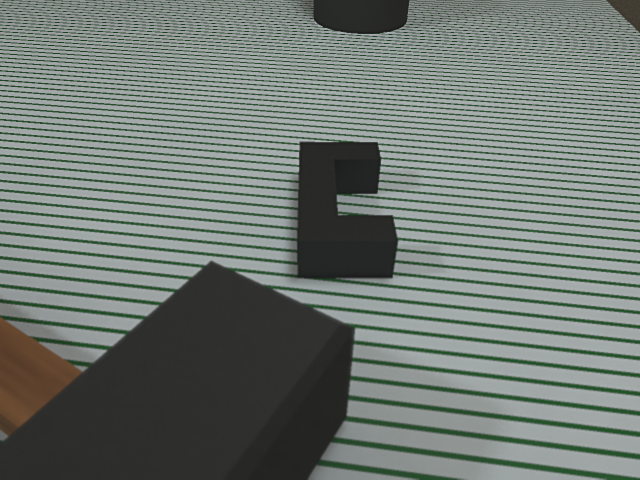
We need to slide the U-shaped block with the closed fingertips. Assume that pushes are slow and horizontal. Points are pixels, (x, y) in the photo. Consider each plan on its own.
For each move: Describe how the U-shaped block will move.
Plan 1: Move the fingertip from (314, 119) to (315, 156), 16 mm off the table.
It slides along with almost no turn.
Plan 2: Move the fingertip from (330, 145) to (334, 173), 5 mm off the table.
It slides along with almost no turn.
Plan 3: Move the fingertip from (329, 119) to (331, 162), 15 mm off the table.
It slides along with almost no turn.
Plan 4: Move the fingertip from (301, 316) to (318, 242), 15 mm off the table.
It slides along with almost no turn.
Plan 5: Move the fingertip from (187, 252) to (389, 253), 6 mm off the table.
It slides, and turns counterclockwise by about 45° (seen from above).
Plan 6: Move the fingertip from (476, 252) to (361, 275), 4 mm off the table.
It slides, and turns clockwise by about 20° (seen from above).
